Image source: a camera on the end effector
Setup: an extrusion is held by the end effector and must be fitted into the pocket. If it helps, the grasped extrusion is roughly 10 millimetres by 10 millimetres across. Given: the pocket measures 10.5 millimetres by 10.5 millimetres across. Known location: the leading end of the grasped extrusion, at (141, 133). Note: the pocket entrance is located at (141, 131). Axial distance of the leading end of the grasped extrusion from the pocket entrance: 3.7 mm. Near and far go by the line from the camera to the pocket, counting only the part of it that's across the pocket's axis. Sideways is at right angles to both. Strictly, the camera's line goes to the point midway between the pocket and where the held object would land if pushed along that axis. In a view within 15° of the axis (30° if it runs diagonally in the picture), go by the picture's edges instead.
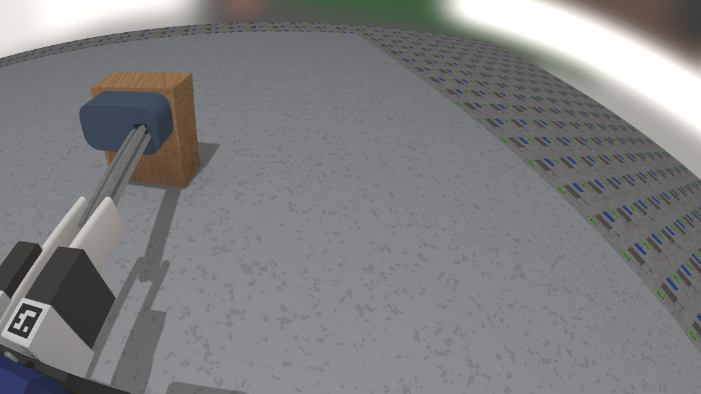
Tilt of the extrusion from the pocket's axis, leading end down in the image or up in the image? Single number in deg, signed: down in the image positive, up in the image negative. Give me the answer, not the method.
-8.0
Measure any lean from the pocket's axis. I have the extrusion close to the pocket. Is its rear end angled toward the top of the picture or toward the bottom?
Bottom
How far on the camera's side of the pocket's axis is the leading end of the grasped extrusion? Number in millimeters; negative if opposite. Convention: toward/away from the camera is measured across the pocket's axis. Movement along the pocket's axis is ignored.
2.0
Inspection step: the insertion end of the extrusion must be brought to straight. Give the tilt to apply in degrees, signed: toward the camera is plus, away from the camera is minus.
8.6°
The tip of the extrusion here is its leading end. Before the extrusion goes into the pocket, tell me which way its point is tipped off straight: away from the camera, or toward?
Away
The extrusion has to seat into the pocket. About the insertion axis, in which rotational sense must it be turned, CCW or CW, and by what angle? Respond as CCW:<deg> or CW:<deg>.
CW:21.1
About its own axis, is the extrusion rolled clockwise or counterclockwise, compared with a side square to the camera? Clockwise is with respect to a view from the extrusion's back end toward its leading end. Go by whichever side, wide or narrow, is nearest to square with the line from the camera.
clockwise
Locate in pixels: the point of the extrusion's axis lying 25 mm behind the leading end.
(128, 155)
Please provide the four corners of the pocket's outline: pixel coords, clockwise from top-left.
(133, 123), (146, 124), (149, 139), (135, 137)
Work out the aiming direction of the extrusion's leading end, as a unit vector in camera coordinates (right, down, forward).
[-0.18, -0.63, 0.76]
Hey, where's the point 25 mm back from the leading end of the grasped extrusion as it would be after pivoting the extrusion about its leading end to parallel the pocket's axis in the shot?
(121, 154)
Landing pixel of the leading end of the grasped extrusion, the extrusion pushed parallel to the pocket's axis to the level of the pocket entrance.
(144, 131)
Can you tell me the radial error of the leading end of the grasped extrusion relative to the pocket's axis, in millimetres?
2.4
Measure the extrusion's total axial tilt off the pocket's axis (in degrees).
11.7
